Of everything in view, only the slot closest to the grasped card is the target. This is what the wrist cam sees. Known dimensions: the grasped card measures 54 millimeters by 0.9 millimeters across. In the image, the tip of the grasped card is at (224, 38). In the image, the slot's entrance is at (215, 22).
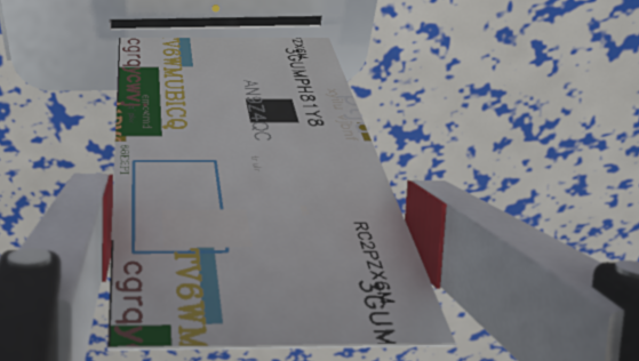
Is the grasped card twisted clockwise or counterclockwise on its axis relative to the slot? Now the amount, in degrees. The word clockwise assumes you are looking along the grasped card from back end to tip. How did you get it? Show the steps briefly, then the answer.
Across its tip, its midline runs from (124, 38) to (323, 39)
Matched to the slot, that would run from (124, 42) to (323, 35)
So it's rolled about 2° clockwise
Answer: clockwise, 2°

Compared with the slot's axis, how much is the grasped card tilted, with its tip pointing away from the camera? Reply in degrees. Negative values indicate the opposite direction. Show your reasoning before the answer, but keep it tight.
Tip at (224, 38)
50 mm back along its center line: (250, 179)
If it were straight, that would be at (243, 167)
The difference has a component of 13.2 px away from the camera
At about 3.83 px/mm, that's 13.2 / 3.83 = 3.4 mm
Its back end leans asin(3.4 / 50) = 4° that way, so its tip points toward the camera
Answer: -4

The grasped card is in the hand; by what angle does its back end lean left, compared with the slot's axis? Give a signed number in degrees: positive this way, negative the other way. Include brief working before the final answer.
Tip at (224, 38)
50 mm back along its center line: (250, 179)
If it were straight, that would be at (243, 167)
The difference has a component of 5.8 px right
At about 5.15 px/mm, that's 5.8 / 5.15 = 1.1 mm
Its back end leans asin(1.1 / 50) = 1° that way, so its tip points left
Answer: -1

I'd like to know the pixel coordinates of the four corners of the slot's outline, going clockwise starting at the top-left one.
(110, 20), (320, 16), (319, 25), (110, 29)

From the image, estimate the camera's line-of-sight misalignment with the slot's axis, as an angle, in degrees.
29°

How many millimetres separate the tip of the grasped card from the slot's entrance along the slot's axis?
8.3 mm

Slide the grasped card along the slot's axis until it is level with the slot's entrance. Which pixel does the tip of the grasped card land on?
(221, 23)

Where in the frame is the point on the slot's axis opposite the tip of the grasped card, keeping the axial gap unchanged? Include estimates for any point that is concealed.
(217, 38)
